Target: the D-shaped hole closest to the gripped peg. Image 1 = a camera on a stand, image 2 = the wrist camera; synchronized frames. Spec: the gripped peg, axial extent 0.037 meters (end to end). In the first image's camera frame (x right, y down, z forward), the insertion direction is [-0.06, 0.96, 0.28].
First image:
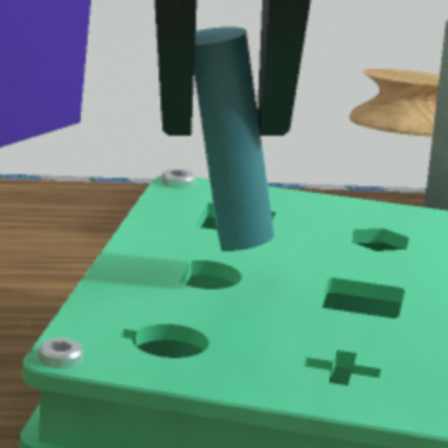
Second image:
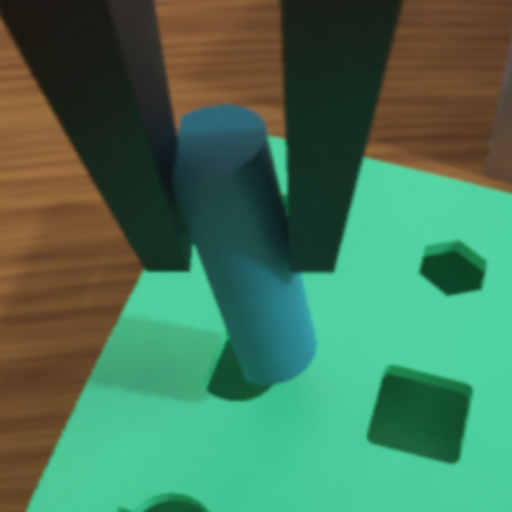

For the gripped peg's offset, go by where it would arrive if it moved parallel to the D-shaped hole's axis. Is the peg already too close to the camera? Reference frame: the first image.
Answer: Yes

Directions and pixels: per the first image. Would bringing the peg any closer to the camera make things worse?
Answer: Yes

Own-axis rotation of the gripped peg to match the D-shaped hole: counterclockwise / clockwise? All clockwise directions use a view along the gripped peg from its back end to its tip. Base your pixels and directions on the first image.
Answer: Clockwise

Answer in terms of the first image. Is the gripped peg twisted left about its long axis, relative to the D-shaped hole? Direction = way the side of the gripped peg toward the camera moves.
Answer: No

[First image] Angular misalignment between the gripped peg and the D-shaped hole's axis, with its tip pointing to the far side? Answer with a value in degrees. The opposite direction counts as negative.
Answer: -3

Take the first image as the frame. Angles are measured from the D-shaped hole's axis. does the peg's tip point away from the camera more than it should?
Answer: no

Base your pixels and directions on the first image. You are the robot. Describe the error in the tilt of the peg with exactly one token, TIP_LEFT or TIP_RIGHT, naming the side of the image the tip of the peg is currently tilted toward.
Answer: TIP_RIGHT

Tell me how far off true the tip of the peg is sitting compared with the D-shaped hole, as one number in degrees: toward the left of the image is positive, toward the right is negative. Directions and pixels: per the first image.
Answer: -12°
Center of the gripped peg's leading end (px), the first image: (239, 238)
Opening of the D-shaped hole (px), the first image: (206, 274)
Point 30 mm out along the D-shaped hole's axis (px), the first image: (217, 113)
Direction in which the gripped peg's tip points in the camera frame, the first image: [0.14, 0.96, 0.22]
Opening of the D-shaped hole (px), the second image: (237, 363)
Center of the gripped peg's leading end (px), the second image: (272, 347)
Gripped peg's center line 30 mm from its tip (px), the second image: (222, 186)
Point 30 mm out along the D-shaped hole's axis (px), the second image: (231, 229)
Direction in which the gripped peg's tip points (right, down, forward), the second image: [0.16, 0.64, 0.75]
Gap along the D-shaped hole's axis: 7.9 mm
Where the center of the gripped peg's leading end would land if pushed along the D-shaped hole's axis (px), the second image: (272, 376)
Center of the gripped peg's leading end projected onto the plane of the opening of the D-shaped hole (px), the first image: (235, 280)

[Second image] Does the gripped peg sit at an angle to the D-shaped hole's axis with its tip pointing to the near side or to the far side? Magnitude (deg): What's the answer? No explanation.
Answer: Near side, 5°

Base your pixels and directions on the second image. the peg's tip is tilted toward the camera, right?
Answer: yes

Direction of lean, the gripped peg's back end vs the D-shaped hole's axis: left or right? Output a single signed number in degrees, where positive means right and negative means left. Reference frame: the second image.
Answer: -11

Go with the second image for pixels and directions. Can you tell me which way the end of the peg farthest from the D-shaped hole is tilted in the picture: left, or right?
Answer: Left
